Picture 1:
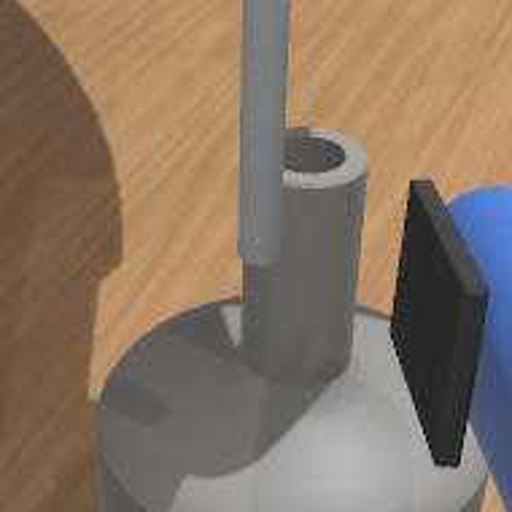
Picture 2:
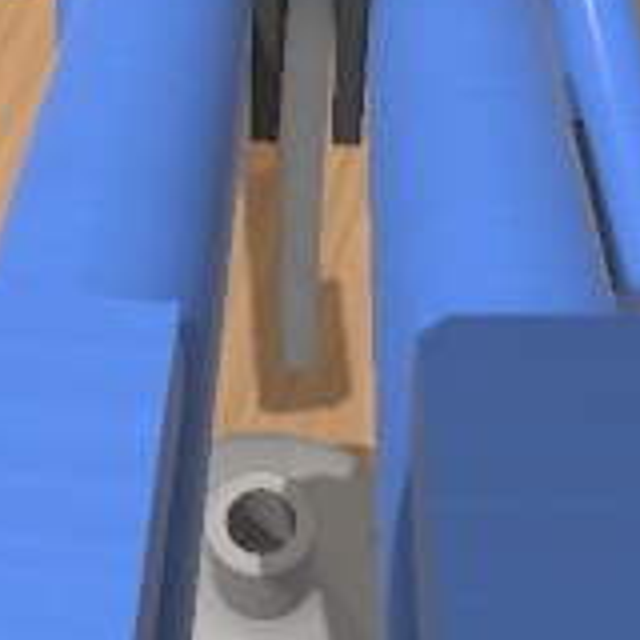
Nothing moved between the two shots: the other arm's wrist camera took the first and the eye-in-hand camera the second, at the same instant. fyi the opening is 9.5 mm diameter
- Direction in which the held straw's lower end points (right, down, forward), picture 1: [0.01, 0.81, 0.59]
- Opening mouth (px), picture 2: (261, 521)
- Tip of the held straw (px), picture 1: (258, 252)
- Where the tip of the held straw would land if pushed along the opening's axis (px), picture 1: (258, 261)
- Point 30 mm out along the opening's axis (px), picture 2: (258, 453)
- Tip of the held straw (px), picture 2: (297, 354)
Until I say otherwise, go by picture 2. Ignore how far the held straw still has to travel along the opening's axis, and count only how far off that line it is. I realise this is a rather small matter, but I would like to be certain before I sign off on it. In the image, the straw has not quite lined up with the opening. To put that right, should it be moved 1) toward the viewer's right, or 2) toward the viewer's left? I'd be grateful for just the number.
2
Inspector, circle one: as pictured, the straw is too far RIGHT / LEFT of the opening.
Right
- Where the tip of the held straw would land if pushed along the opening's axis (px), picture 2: (297, 358)
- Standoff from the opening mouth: 1 mm
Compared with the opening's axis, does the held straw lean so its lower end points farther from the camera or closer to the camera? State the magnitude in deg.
Closer, 4°
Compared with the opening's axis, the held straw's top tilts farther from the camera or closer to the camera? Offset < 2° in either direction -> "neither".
Farther
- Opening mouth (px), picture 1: (307, 154)
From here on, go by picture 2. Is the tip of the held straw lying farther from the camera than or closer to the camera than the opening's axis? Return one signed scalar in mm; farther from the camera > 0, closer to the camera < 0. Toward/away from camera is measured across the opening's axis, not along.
24
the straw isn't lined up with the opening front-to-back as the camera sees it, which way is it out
back, away from the camera
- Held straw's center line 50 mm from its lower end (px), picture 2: (304, 155)
